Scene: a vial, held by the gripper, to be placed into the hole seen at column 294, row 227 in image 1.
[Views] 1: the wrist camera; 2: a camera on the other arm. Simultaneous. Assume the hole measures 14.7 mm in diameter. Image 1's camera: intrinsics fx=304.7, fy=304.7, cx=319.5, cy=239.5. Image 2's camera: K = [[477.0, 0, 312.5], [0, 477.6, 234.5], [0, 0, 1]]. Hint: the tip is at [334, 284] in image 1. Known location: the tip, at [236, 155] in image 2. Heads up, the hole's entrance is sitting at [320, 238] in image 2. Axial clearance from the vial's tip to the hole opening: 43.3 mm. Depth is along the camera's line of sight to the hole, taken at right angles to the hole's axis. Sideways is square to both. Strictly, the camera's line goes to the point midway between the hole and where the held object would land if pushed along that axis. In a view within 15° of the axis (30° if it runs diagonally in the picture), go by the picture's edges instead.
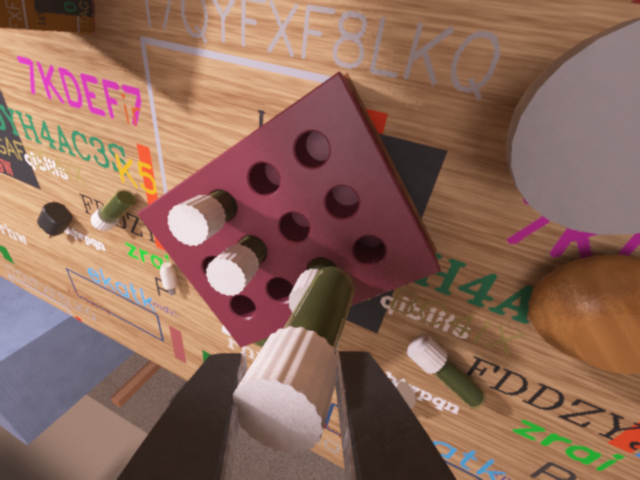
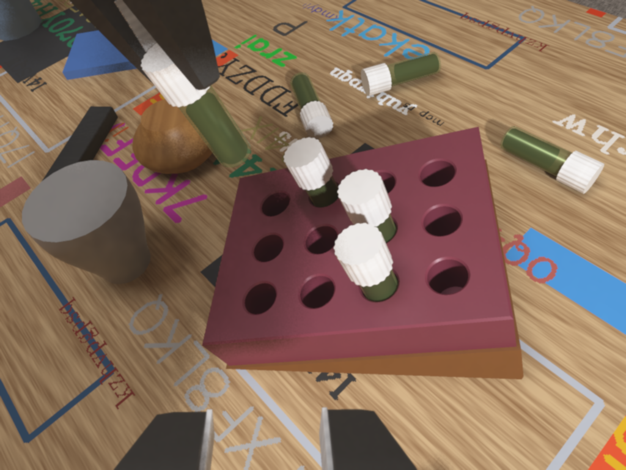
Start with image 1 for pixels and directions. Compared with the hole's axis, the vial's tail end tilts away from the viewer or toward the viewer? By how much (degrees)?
0 degrees

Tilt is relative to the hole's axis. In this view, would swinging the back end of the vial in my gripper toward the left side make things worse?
Yes

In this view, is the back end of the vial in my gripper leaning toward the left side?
Yes

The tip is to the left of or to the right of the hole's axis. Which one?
right

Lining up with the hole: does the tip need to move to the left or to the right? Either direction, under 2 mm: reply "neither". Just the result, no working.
left

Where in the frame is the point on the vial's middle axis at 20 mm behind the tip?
[318, 320]

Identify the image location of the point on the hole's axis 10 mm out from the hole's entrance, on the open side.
[287, 235]

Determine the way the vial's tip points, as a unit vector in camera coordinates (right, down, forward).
[0.25, -0.34, 0.91]

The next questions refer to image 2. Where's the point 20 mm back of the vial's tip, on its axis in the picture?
[211, 119]

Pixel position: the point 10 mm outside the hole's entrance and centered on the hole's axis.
[312, 225]

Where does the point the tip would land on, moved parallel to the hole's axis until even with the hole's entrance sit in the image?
[280, 219]

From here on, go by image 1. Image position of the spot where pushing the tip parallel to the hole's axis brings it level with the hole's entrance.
[348, 235]

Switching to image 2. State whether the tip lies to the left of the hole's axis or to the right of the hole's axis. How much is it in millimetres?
left, 10.2 mm

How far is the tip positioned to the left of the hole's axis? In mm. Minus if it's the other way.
10.2
